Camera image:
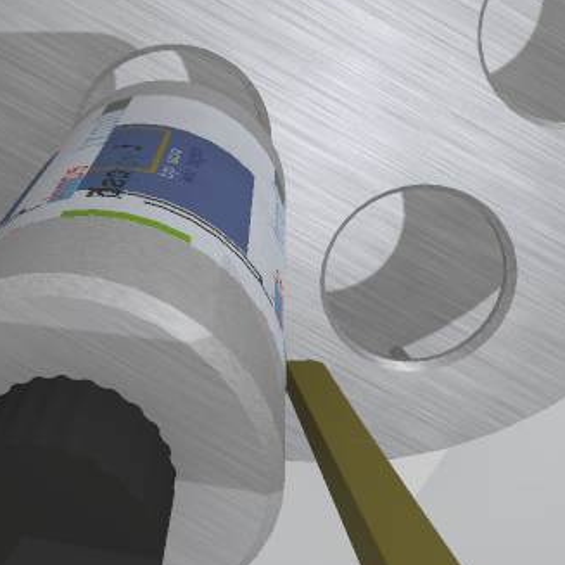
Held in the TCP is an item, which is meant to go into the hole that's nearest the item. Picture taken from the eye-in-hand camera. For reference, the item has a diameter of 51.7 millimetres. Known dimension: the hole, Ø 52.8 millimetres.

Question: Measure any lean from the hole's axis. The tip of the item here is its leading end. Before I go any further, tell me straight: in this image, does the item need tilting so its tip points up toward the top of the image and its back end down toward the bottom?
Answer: No

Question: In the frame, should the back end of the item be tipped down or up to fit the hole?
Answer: up

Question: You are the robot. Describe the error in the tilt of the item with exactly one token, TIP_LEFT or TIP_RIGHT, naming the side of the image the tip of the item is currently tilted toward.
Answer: TIP_RIGHT

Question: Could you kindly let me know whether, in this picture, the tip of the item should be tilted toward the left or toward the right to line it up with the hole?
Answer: The tip should be tilted toward the left.

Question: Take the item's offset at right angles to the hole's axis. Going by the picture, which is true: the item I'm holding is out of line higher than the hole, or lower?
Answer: lower

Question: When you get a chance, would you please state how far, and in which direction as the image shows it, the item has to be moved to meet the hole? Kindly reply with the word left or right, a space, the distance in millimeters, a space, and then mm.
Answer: right 4.8 mm

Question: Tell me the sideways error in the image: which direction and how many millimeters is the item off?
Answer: Left, 4.8 mm

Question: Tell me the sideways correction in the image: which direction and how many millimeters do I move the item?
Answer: Right, 4.8 mm
